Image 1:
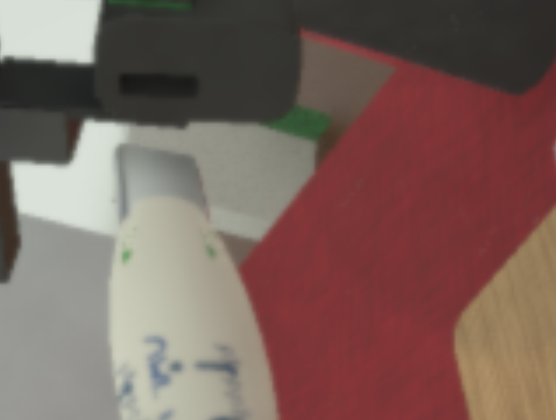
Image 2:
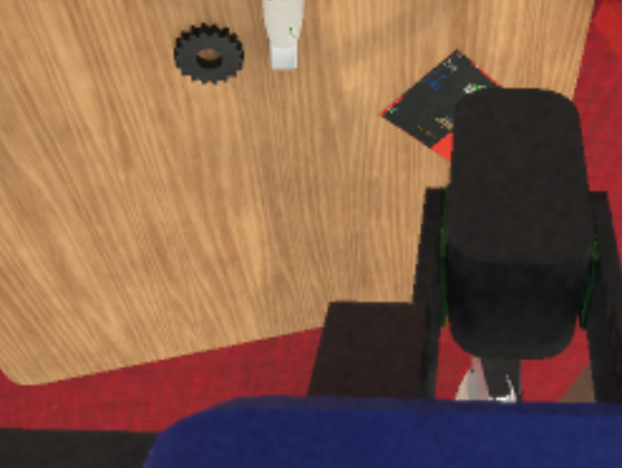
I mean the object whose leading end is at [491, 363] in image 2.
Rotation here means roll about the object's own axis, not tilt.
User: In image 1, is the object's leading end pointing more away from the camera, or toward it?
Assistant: Away

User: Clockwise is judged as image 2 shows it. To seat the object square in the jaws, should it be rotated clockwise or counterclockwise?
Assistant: Clockwise

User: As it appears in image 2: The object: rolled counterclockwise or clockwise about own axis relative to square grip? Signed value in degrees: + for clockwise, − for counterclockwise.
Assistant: -16
